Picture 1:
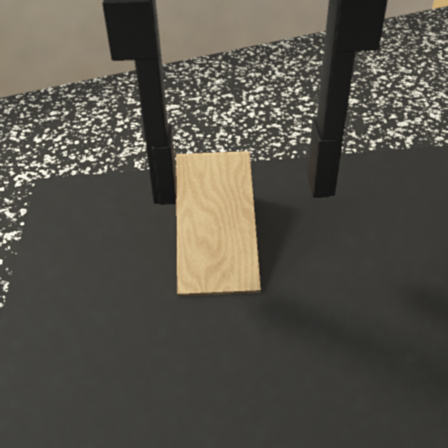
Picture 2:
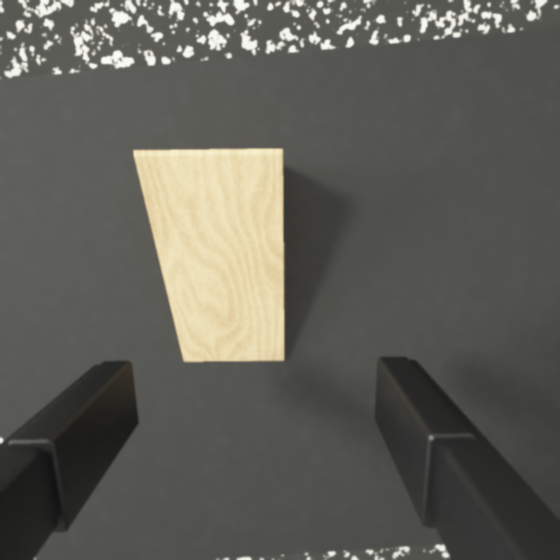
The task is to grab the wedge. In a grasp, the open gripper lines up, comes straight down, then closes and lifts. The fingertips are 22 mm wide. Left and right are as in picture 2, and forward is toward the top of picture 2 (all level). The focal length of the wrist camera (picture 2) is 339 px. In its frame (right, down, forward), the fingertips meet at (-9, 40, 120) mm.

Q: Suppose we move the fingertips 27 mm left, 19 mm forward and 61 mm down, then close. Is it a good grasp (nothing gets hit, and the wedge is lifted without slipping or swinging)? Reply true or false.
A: true

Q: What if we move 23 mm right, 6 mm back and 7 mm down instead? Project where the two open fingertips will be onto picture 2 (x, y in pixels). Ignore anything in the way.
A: (205, 396) and (428, 393)

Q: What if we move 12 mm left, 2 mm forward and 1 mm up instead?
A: (101, 390) and (343, 386)

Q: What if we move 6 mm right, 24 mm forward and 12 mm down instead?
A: (160, 318) and (386, 315)

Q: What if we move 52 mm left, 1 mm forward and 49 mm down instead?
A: (72, 340) and (243, 337)

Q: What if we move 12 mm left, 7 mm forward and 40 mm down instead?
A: (143, 335) and (326, 332)

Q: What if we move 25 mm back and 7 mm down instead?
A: (149, 441) and (366, 438)

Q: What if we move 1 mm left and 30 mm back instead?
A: (141, 466) and (369, 462)

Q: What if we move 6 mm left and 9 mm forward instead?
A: (115, 369) and (358, 365)
